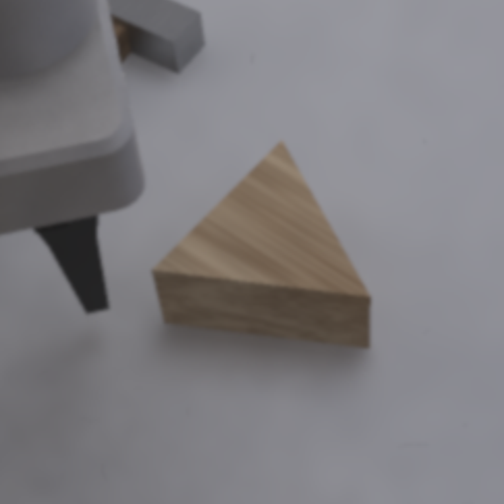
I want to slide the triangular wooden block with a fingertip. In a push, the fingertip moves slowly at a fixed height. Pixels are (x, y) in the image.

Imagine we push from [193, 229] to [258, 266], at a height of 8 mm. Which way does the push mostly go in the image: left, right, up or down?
right

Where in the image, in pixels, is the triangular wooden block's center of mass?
[270, 260]

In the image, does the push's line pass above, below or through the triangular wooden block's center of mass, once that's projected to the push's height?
Through it

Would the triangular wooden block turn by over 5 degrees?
No
